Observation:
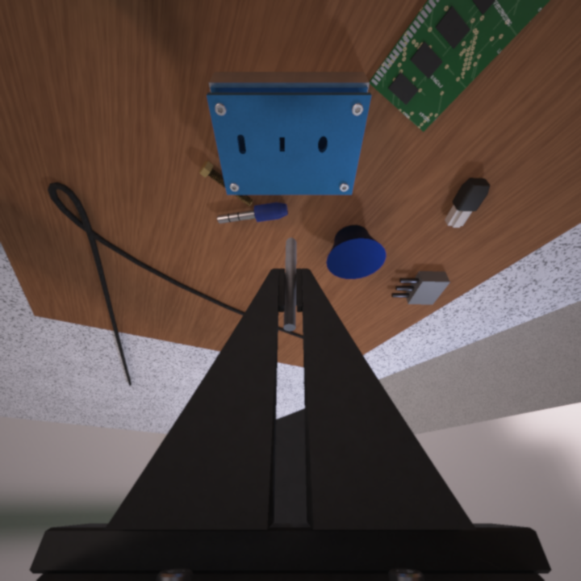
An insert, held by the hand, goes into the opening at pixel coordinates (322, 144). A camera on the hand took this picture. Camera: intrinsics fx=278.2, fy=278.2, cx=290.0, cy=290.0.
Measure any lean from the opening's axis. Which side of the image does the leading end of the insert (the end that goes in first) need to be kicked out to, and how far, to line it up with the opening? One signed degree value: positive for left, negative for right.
2°
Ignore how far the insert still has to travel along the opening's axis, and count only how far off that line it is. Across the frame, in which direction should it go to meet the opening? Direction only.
right
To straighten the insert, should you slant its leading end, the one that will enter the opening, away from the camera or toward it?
away
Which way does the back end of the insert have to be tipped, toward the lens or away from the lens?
Toward the lens
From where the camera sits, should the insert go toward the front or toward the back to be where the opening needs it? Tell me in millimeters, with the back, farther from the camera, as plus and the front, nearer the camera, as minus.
-2.2 mm
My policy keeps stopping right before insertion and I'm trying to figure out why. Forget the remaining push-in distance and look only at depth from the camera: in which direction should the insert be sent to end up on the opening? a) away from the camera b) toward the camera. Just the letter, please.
b
